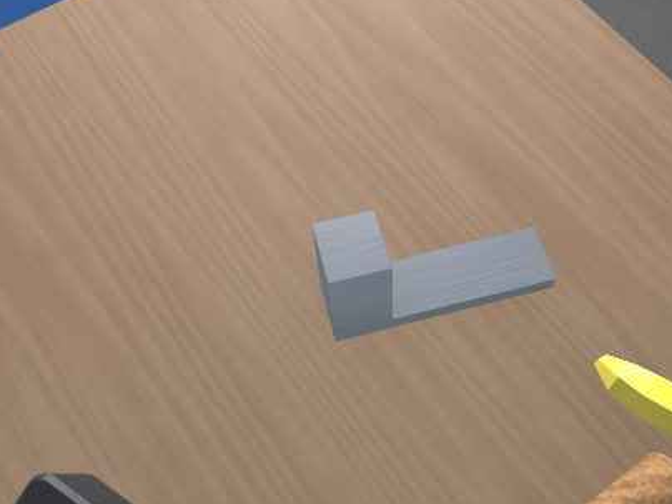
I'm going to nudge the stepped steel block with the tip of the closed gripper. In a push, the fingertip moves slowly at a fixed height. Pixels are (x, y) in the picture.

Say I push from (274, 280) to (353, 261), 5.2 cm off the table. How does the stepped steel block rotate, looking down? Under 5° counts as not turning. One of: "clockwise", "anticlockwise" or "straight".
straight
